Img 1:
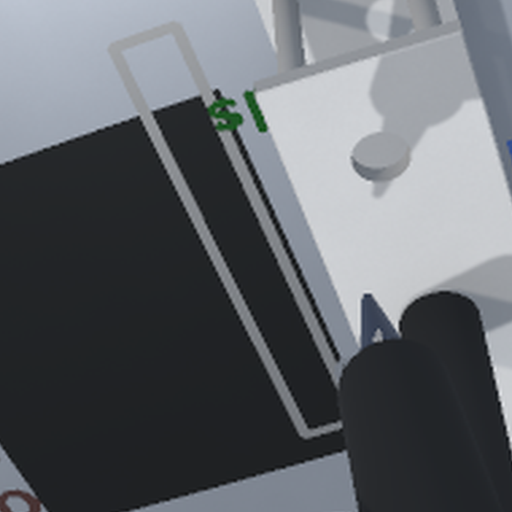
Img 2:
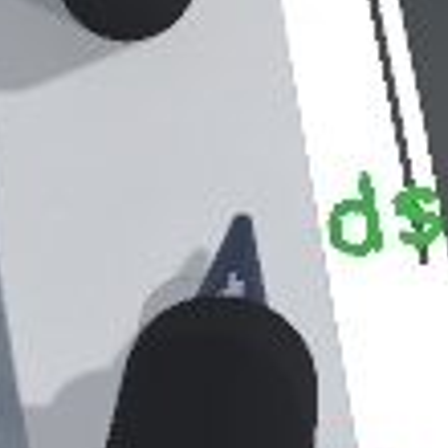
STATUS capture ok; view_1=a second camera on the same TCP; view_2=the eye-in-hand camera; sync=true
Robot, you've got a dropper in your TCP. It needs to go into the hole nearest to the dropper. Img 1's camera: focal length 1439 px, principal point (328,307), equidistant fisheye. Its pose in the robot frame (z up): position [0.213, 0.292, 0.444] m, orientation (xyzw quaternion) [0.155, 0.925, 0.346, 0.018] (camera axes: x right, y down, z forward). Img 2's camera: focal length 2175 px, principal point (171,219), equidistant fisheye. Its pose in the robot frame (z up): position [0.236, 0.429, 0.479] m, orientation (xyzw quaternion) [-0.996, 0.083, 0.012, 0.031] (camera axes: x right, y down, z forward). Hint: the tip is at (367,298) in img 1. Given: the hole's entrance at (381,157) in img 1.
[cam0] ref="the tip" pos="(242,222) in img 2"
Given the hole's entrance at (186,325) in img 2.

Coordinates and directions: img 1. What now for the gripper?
Tilt the dropper's tail end 3° left and 22° away from the camera, pivoting on its tip. Move the dropper 0.0061 m right and 0.0098 m toward the camera. Then push it straight in.
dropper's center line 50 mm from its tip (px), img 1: (401,416)
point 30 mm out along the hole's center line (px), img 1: (400,265)
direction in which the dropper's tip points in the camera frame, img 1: [-0.06, -0.31, 0.95]
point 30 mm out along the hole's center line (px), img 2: (180,322)
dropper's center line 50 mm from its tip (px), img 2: (214,428)
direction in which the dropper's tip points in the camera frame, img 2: [0.07, -0.32, 0.95]
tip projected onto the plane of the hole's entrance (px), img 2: (241,235)
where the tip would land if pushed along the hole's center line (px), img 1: (354,207)
